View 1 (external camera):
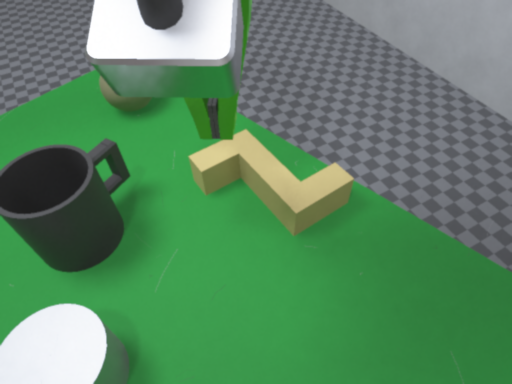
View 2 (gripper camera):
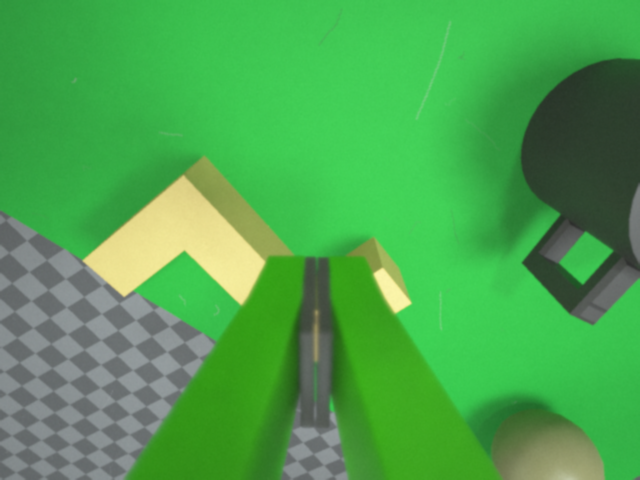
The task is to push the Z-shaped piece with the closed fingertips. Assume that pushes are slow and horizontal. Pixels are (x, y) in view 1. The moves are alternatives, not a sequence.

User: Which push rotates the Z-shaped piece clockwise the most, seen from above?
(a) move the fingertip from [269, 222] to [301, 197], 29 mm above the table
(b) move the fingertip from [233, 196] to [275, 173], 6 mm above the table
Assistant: (b)

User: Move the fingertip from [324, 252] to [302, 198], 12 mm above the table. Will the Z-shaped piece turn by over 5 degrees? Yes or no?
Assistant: Yes

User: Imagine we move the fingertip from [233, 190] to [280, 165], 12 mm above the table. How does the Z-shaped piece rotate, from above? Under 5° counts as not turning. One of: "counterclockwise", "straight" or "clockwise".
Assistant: clockwise
